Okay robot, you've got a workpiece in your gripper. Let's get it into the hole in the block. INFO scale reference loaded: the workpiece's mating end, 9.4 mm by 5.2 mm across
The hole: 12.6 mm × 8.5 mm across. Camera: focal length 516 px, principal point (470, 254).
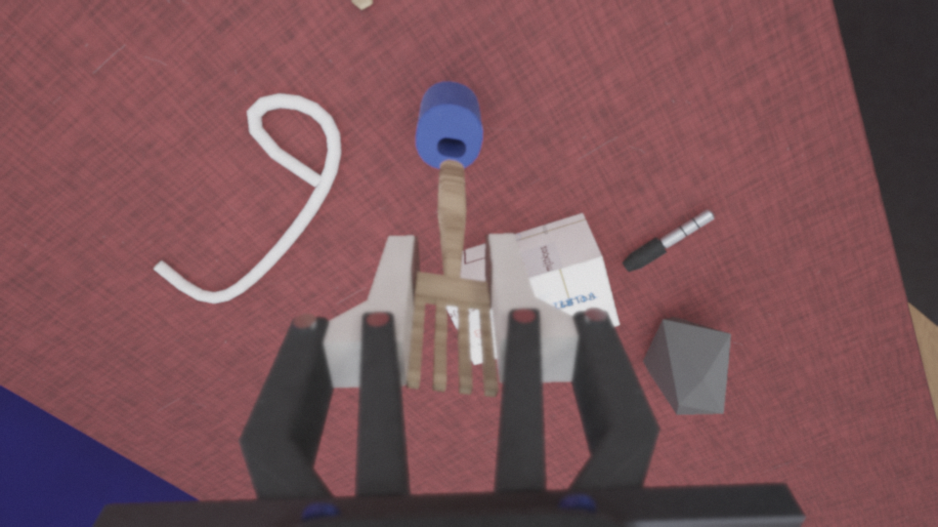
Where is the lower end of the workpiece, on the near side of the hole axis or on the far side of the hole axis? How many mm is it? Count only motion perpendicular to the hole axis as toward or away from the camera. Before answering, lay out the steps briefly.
Leading end at (451, 163), hole at (451, 147)
Gap along the axis ≈ 20.3 mm
Pushed straight in, it lands at (451, 144)
Its miss has a component of 3.3 px to the near side
Scale that way ≈ 2.27 px/mm
Offset = 3.3 / 2.27 = 1.5 mm
=> Near side, 1.5 mm
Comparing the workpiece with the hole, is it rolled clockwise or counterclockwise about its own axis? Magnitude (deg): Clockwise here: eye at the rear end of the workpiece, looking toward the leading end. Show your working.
Across its leading end, its midline runs from (444, 162) to (458, 164)
Matched to the hole, that would run from (444, 162) to (458, 164)
So it's rolled about 0°
=> 0°
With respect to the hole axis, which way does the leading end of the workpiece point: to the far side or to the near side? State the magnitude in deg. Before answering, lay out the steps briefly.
Leading end at (451, 163)
50 mm back along its center line: (452, 228)
If it were straight, that would be at (451, 228)
The difference has a component of 0.0 px to the far side
At about 2.83 px/mm, that's 0.0 / 2.83 = 0.0 mm
Its rear end leans asin(0.0 / 50) = 0° that way
=> 0°
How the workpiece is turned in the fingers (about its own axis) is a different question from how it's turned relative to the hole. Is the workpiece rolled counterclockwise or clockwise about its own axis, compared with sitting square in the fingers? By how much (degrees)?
Clockwise, 11°
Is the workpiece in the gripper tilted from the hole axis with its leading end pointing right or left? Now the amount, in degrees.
0°
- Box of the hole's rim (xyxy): [436, 137, 466, 158]
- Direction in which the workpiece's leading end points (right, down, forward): [-0.03, -0.55, 0.84]
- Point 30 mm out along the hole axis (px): (451, 177)
